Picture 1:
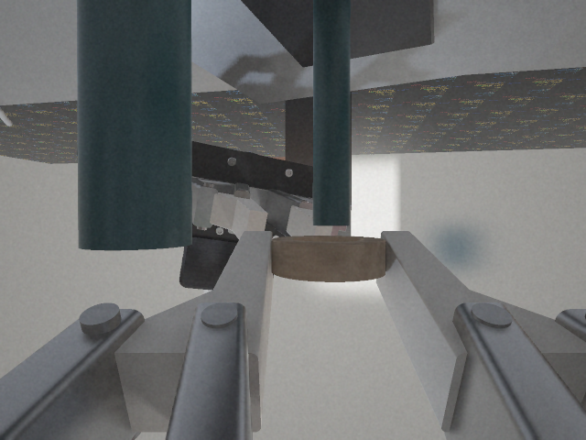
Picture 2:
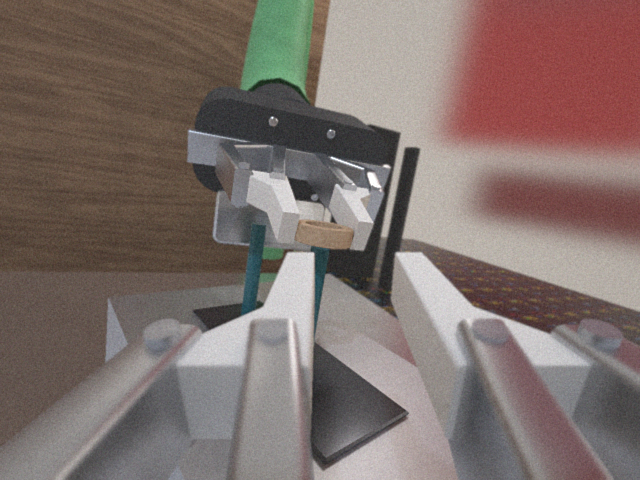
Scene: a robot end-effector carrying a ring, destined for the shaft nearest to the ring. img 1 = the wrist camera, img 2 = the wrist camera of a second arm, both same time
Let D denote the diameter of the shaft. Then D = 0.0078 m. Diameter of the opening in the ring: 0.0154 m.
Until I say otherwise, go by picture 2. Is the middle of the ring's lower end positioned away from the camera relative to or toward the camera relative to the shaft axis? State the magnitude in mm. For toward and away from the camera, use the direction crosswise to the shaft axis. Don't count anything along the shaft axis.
toward, 2.0 mm
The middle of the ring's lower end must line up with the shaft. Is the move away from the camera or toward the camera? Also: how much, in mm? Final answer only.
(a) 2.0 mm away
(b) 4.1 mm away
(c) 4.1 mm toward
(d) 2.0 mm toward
a
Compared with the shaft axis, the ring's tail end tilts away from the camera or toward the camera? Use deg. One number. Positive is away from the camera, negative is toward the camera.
0
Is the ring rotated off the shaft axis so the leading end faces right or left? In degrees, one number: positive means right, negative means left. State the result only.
0
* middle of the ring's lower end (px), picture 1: (327, 238)
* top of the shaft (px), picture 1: (331, 225)
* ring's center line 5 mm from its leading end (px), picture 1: (327, 262)
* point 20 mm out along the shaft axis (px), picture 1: (331, 320)
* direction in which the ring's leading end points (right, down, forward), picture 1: [0.00, -1.00, -0.01]
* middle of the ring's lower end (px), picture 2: (321, 241)
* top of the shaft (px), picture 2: (320, 247)
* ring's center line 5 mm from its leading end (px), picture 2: (323, 229)
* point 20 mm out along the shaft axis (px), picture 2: (328, 200)
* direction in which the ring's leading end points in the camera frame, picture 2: [-0.15, 0.97, 0.17]
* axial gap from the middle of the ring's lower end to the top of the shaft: 3.0 mm
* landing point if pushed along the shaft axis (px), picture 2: (320, 248)
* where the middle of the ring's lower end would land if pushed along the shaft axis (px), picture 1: (327, 225)
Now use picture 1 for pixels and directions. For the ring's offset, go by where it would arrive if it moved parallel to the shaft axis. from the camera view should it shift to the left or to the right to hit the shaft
to the right
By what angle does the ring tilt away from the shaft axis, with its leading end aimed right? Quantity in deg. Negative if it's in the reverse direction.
0
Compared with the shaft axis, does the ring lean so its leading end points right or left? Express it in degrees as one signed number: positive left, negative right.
0
